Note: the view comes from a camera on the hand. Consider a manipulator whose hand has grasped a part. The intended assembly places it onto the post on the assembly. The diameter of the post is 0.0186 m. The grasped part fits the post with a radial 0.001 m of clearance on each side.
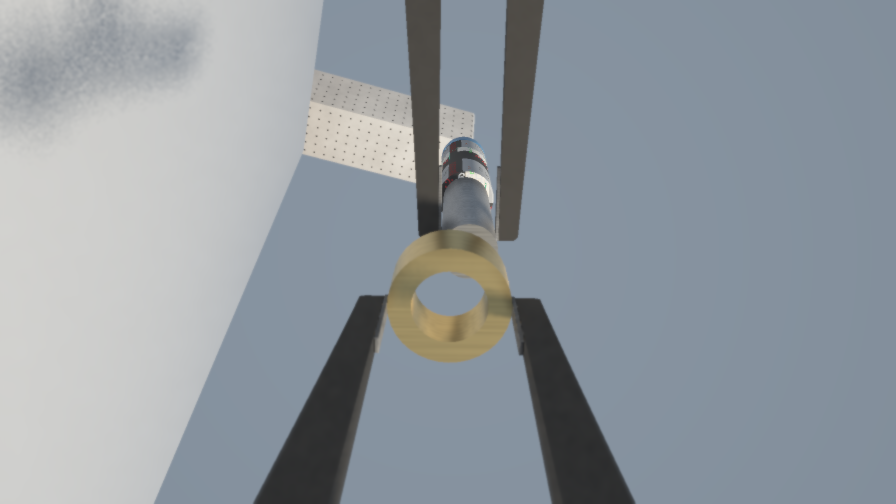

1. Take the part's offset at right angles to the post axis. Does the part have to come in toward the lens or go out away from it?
in
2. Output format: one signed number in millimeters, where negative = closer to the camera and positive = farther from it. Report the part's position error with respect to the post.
2.0
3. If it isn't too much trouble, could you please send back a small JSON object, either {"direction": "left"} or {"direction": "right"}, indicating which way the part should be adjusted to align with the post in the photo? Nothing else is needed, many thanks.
{"direction": "right"}
